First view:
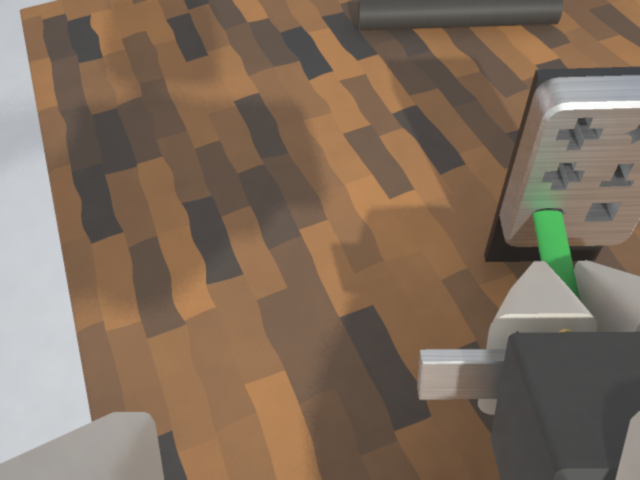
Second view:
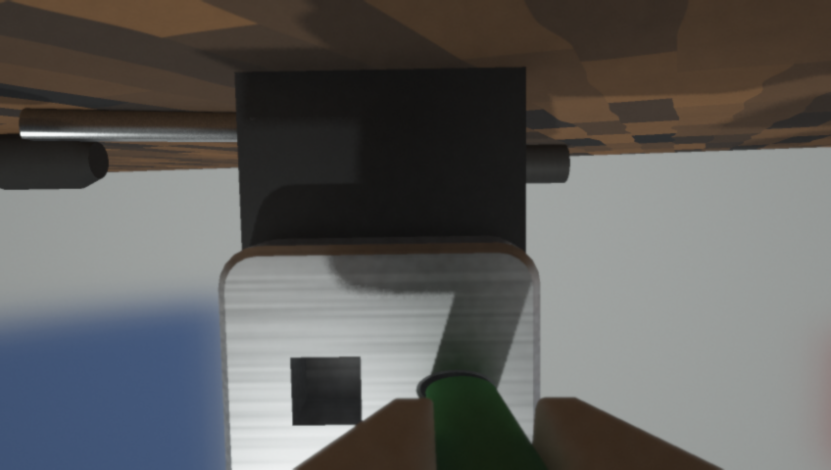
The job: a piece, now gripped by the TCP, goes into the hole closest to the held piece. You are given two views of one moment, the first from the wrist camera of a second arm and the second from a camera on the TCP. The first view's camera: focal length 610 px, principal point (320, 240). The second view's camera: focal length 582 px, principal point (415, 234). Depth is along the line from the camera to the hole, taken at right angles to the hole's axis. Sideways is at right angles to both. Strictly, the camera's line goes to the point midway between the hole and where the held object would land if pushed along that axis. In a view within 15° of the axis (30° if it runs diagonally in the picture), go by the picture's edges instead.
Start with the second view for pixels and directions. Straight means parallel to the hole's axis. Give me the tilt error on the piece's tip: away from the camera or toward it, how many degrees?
Away from the camera, 6°

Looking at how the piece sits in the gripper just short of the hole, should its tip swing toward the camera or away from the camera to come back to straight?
Its tip should swing 6° toward the camera.

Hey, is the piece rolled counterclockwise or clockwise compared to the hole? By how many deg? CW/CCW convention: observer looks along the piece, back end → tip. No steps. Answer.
0 degrees

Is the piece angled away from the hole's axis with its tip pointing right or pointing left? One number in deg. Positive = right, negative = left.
-2

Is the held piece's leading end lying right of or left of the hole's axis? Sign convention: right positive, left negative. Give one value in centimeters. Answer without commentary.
+0.07

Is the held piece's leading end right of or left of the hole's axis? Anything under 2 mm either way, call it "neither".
neither

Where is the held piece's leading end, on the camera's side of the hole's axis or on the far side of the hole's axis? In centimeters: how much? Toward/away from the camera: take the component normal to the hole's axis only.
Far side, 0.03 cm
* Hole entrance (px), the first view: (548, 213)
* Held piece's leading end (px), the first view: (547, 213)
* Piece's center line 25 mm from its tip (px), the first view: (558, 269)
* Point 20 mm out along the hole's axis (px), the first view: (560, 253)
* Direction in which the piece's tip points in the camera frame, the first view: [0.03, -0.86, 0.52]
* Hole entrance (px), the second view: (456, 389)
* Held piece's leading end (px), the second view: (461, 391)
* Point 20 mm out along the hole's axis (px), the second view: (466, 444)
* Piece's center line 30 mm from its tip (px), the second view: (485, 456)
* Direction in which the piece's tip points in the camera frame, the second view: [-0.01, 0.04, 1.00]
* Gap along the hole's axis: 0.05 cm
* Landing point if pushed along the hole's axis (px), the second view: (461, 390)
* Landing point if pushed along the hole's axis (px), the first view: (547, 213)

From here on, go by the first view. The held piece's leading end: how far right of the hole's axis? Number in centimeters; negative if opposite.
-0.06

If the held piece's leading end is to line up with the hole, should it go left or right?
Right
